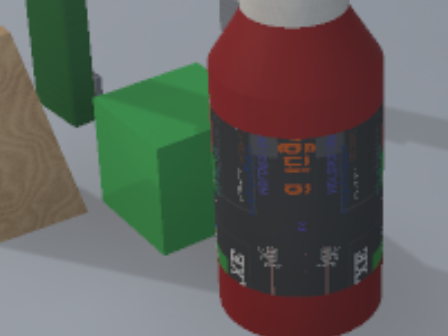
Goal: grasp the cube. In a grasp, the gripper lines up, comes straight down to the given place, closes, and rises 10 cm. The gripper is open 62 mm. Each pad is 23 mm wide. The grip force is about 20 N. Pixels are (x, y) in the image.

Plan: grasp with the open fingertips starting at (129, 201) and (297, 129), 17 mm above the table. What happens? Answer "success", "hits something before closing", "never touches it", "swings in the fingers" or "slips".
success
